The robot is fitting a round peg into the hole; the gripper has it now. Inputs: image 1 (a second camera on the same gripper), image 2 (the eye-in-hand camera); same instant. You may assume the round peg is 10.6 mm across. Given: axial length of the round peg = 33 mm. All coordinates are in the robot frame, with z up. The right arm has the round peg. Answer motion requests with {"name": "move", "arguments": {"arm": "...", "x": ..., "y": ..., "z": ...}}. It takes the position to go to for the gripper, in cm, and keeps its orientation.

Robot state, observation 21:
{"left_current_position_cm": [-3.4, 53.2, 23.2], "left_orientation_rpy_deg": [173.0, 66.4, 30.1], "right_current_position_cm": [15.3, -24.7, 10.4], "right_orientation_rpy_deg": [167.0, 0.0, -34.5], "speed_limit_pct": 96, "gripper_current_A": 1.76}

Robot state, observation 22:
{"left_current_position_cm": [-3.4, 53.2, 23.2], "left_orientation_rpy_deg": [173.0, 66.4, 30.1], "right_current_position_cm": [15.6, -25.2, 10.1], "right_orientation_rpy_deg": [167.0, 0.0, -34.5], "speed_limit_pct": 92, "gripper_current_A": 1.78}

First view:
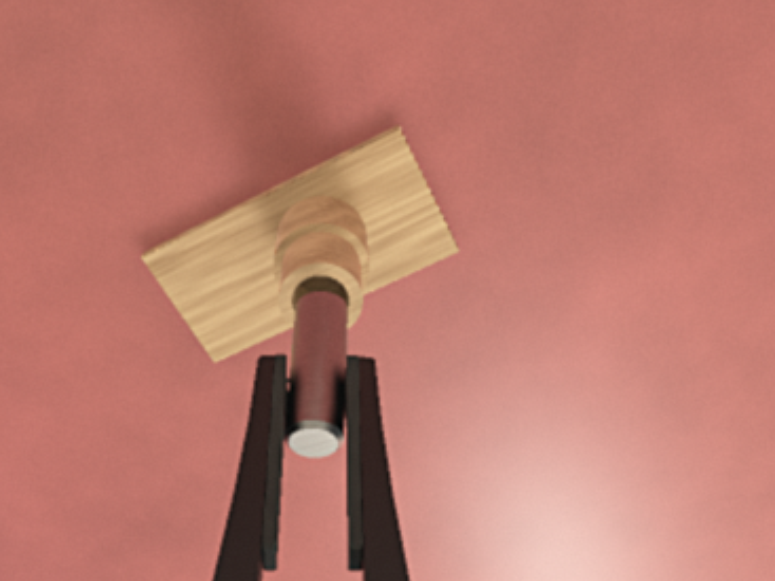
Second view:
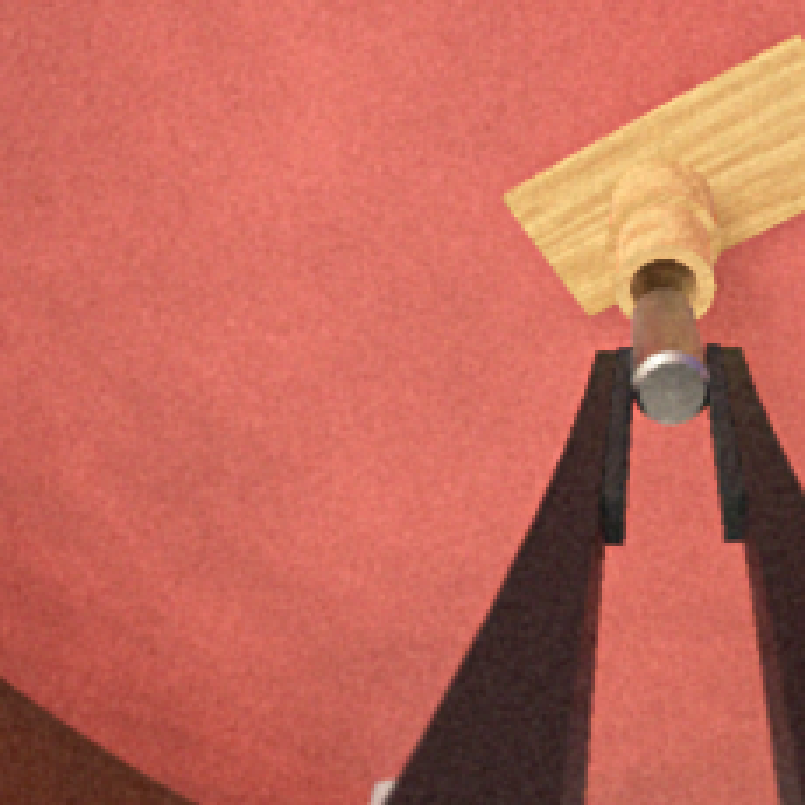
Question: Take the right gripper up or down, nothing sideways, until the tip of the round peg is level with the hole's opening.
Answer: {"name": "move", "arguments": {"arm": "right", "x": 15.6, "y": -25.2, "z": 9.5}}
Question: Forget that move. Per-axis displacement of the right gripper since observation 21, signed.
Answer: [0.3, -0.5, -0.3]
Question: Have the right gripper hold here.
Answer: {"name": "move", "arguments": {"arm": "right", "x": 15.6, "y": -25.2, "z": 10.1}}
